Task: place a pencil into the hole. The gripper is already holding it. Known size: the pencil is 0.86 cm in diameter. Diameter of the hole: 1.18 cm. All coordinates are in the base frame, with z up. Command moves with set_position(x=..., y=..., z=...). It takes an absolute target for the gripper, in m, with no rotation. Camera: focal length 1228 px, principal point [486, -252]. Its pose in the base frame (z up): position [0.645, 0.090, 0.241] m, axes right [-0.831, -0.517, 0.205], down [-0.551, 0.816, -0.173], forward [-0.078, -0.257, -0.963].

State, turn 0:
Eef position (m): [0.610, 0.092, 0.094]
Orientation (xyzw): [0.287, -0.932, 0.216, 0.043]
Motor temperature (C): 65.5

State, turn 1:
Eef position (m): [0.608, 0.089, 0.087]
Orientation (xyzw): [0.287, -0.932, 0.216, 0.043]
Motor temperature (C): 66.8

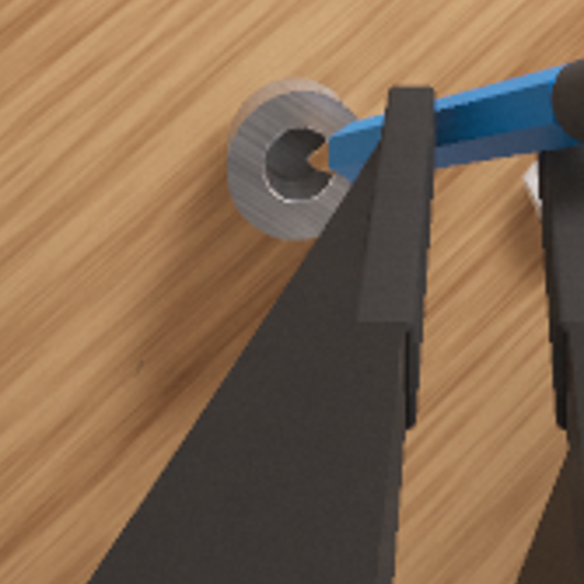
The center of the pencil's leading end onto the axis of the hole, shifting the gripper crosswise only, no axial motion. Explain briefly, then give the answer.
Now at [0.608, 0.089, 0.087]
Move by [0.000, 0.002, 0.000]
x: 0.608 + 0.000 = 0.608
y: 0.089 + 0.002 = 0.091
z: 0.087 + 0.000 = 0.087
So: set_position(x=0.608, y=0.091, z=0.087)
